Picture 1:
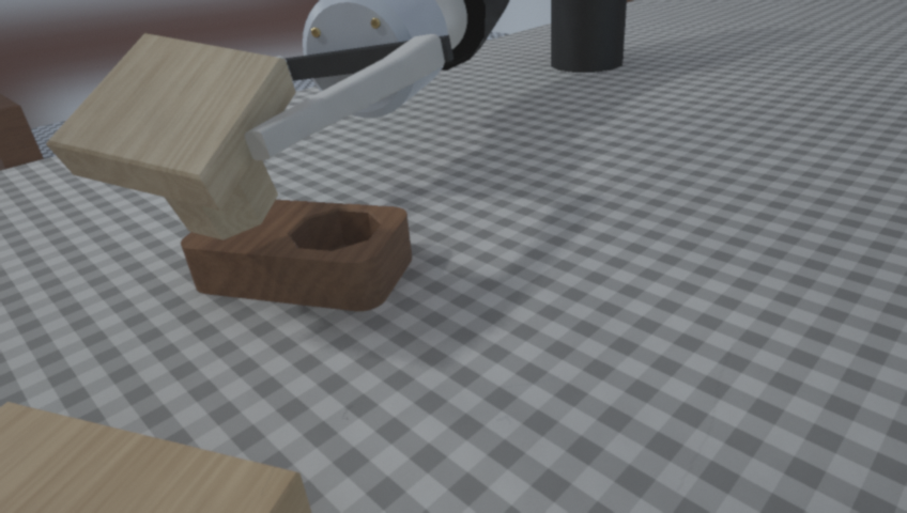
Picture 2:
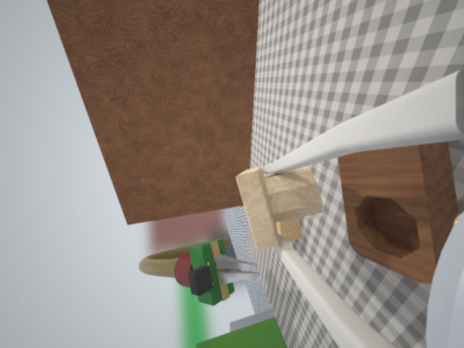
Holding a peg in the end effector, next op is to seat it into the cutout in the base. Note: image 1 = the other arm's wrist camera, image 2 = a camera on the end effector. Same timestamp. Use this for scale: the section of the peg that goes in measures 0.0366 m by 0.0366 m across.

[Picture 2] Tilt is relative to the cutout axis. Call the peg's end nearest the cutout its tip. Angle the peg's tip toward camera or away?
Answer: away
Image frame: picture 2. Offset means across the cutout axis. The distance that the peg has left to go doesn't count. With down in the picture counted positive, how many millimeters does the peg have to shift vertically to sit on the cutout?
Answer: 35.2 mm
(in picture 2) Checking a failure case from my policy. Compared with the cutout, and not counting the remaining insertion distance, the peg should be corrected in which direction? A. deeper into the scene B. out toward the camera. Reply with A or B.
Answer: B
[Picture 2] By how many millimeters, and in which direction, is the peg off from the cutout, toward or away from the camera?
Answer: 20.2 mm away from the camera
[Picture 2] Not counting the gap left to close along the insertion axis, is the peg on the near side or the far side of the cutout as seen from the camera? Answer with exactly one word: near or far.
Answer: far
